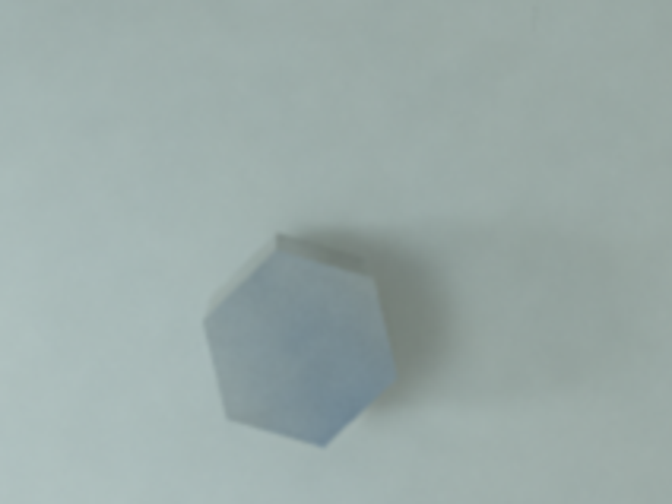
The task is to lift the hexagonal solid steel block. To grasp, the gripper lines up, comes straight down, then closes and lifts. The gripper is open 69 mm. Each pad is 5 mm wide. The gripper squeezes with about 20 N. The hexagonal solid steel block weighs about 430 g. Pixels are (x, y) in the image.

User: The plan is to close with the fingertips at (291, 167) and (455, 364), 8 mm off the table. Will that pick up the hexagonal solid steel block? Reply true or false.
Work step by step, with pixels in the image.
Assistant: Way in: clear.
The fingers overlap it by 25 mm from their tips.
They meet a corner or a slope.
That's too steep for friction to hold.
Answer: false
